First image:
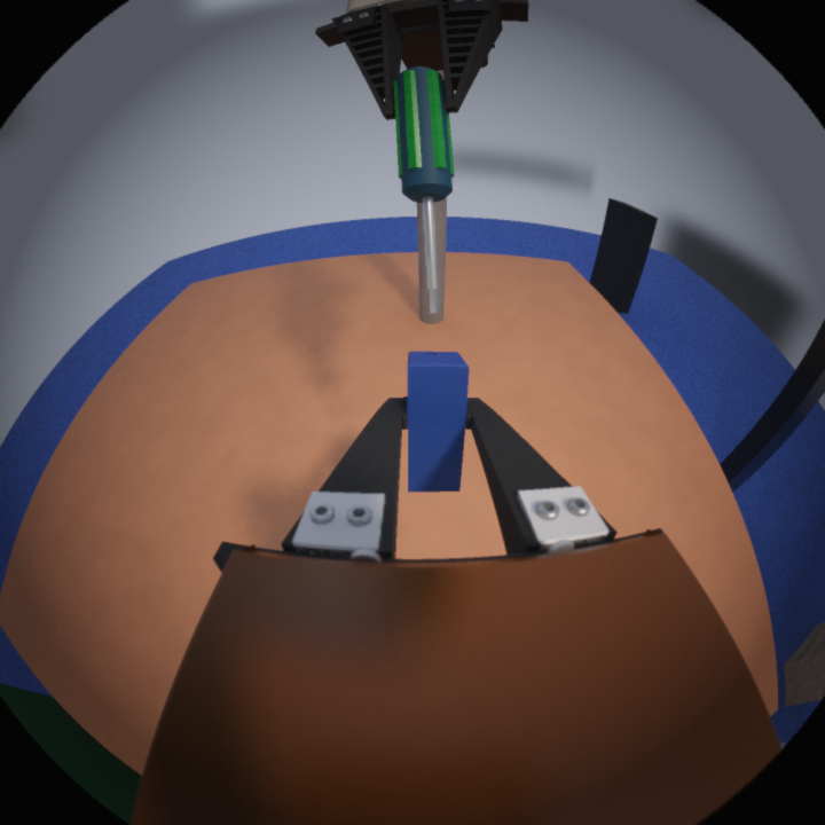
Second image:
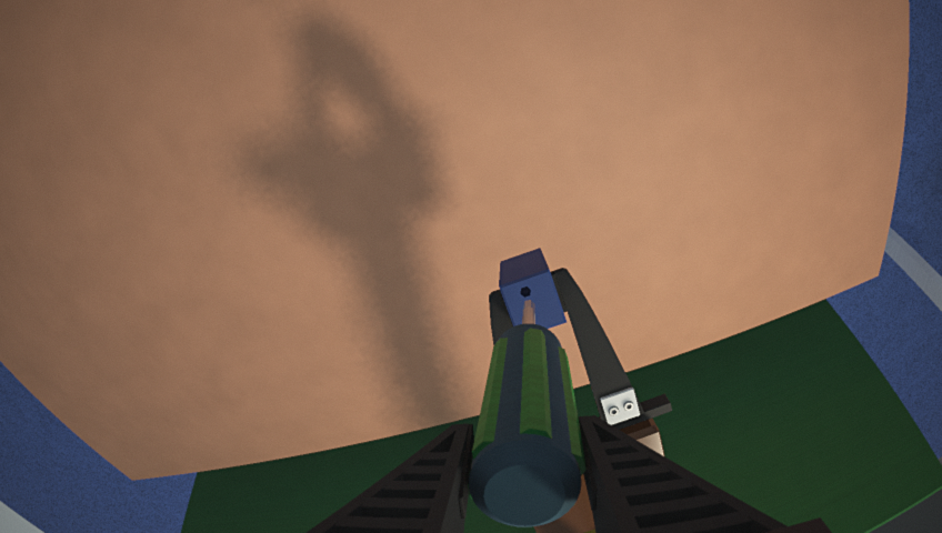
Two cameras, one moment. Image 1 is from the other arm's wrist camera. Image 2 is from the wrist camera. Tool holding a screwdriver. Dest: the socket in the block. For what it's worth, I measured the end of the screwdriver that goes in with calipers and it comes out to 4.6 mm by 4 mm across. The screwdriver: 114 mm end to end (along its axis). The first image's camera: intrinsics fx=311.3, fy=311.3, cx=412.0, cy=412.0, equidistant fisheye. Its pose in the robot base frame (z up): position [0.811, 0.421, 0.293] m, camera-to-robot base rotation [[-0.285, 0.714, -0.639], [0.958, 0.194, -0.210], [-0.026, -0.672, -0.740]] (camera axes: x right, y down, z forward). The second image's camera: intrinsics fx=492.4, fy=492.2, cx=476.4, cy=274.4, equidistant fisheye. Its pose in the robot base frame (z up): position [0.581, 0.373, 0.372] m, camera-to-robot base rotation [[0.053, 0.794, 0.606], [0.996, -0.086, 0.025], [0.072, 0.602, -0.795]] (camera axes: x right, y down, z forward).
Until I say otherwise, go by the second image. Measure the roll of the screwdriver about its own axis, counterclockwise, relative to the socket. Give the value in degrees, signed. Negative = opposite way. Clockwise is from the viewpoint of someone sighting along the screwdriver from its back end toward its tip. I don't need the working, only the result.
-6

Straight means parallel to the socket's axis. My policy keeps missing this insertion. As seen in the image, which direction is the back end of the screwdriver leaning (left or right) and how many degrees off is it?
Left, 3 degrees

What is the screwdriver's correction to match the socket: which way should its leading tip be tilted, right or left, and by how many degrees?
Left, 3 degrees

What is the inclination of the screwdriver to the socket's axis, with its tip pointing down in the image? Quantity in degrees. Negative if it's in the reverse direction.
-1

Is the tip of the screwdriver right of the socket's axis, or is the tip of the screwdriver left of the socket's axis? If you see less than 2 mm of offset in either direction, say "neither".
neither
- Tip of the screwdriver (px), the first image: (433, 313)
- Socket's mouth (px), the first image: (431, 353)
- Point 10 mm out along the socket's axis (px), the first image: (432, 329)
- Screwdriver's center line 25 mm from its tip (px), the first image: (430, 251)
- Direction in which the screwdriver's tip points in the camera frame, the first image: [0.05, 0.93, 0.37]
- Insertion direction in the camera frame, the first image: [0.00, 0.93, 0.37]
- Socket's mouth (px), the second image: (525, 291)
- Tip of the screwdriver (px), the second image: (528, 304)
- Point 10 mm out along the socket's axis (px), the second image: (526, 298)
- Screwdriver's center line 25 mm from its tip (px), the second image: (528, 326)
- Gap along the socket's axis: 16.6 mm
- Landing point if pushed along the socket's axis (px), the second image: (527, 294)
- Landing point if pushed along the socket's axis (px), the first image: (432, 354)

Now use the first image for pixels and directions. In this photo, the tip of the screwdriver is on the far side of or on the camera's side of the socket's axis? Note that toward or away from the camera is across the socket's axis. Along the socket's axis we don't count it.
Camera's side

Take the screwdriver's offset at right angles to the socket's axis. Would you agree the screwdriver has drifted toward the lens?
Yes
